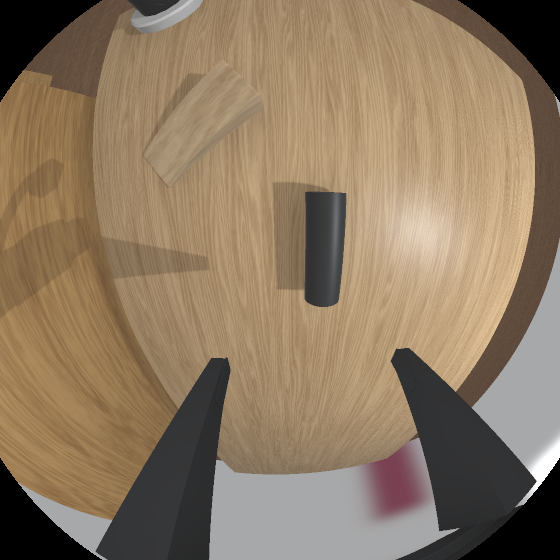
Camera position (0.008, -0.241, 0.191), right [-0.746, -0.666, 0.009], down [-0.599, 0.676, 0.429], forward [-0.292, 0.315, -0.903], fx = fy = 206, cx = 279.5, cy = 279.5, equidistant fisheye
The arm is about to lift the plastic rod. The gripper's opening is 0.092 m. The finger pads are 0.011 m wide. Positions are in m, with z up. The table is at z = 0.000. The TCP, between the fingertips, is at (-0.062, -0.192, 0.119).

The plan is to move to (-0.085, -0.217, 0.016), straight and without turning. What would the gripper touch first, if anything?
Nothing
